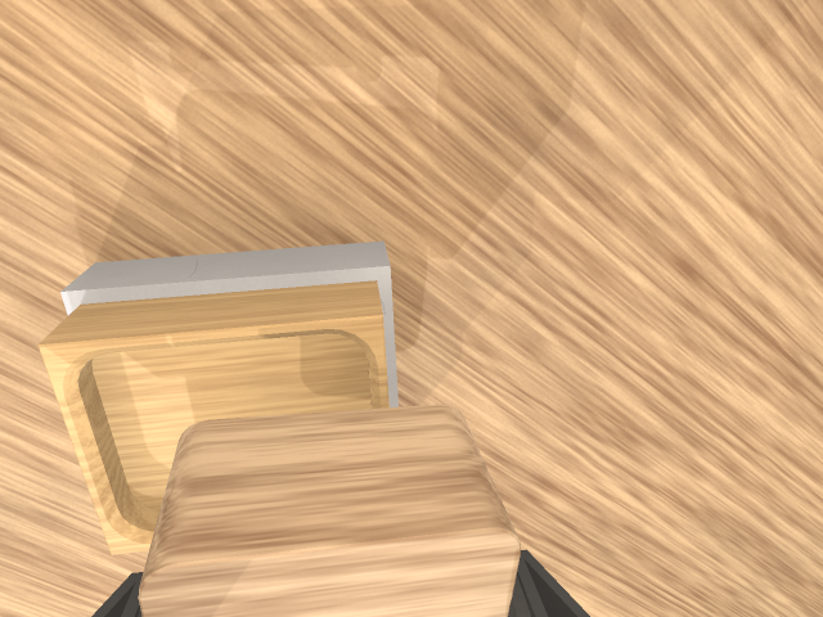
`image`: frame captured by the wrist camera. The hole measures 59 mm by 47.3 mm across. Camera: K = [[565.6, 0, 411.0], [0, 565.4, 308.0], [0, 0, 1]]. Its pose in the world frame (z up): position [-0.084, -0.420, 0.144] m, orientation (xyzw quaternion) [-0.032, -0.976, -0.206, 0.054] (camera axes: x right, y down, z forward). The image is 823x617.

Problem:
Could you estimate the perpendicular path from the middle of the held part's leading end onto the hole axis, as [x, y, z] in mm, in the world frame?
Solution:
[19.2, -6.6, 0.0]

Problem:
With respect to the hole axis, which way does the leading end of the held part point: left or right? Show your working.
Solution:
Leading end at (329, 496)
20 mm back along its center line: (336, 580)
If it were straight, that would be at (327, 577)
The difference has a component of 9.2 px right
At about 5.76 px/mm, that's 9.2 / 5.76 = 1.6 mm
Its back end leans asin(1.6 / 20) = 5° that way, so its leading end points left
So: left

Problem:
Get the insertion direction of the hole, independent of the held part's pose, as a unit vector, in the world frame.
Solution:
[0.00, 0.00, -1.00]

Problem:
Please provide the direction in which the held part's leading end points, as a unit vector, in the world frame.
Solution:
[0.07, -0.05, -1.00]

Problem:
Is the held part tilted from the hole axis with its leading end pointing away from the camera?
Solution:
no

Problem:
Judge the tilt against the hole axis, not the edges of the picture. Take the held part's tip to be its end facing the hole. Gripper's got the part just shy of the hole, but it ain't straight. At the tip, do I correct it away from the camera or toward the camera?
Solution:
Away

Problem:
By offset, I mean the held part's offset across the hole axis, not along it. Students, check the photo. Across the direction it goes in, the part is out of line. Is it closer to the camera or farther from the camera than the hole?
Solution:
Farther

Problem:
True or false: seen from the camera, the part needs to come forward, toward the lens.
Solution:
True

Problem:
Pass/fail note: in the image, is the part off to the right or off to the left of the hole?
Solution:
Off to the right

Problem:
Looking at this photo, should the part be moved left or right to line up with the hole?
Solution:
It should be moved left.

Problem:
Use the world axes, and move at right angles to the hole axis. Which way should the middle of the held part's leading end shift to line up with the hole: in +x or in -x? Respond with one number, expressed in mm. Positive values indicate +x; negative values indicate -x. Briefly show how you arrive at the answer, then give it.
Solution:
Move right ≈ -20.2 mm, along [-0.97, 0.23, 0.00]
Move away from the camera ≈ -1.9 mm, along [0.23, 0.97, 0.00]
x: -20.2 × -0.97 + -1.9 × 0.23 = 19.2 mm
So: +19.2

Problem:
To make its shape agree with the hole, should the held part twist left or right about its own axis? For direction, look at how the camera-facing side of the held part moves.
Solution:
left

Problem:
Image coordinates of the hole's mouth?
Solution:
(237, 444)

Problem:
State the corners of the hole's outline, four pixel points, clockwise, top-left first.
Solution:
(63, 361), (365, 334), (380, 511), (123, 542)

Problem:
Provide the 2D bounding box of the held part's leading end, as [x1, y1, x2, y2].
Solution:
[174, 401, 468, 585]

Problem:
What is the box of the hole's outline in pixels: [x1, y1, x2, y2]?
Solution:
[63, 334, 380, 542]

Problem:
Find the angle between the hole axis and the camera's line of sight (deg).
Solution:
38°

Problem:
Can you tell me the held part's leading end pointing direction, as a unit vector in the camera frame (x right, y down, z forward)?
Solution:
[-0.19, -0.44, 0.88]

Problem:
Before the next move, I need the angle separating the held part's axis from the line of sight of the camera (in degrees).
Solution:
44°

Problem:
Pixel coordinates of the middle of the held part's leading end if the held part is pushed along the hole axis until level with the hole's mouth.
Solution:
(330, 458)

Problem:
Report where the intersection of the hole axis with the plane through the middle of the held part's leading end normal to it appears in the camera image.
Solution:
(228, 481)
